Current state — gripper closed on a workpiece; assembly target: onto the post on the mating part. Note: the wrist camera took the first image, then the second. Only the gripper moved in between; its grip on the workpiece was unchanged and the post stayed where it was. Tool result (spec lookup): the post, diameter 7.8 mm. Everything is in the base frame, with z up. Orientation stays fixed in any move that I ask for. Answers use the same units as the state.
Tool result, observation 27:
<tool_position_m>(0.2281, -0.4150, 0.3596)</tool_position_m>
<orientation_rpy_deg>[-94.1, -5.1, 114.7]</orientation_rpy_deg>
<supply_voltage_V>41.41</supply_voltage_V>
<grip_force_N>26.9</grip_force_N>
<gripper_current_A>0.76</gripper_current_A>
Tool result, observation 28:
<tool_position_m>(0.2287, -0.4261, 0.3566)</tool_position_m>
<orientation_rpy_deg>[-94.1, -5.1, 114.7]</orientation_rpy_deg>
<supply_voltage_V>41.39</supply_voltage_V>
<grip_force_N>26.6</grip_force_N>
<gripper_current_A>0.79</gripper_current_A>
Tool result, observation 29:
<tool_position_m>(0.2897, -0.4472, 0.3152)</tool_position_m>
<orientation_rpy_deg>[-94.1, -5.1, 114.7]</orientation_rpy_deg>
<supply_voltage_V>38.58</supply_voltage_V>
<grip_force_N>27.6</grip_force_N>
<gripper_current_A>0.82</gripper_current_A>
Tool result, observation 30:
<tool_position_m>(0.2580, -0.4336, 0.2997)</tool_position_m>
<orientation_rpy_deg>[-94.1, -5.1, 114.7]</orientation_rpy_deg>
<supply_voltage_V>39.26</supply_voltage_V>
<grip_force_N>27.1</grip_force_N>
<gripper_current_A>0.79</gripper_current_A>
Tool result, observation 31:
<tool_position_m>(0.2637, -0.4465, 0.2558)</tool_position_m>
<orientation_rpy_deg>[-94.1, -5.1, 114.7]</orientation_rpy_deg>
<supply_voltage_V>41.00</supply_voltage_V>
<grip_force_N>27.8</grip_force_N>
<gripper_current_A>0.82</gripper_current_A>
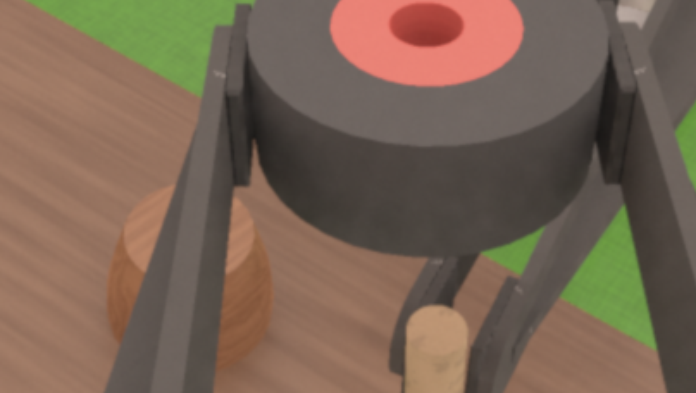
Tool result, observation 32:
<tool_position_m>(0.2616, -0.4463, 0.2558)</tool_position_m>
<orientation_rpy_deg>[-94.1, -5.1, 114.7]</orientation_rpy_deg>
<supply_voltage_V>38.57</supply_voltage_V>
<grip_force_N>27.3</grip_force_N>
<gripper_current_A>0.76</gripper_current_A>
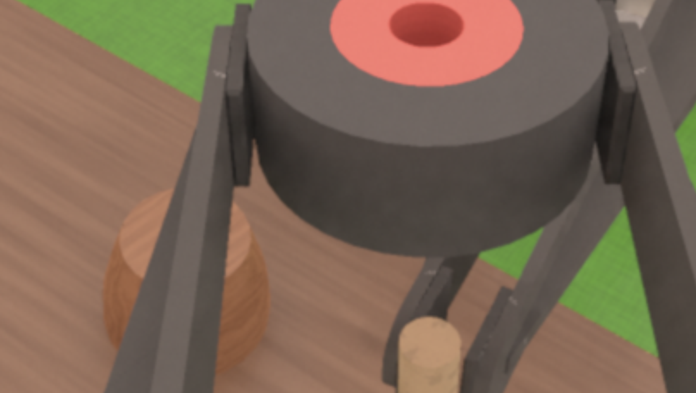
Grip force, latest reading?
27.3 N

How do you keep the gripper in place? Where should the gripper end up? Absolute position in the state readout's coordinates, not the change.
(0.2616, -0.4463, 0.2558)

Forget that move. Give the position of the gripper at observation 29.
(0.2897, -0.4472, 0.3152)

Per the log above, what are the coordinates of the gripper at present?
(0.2616, -0.4463, 0.2558)
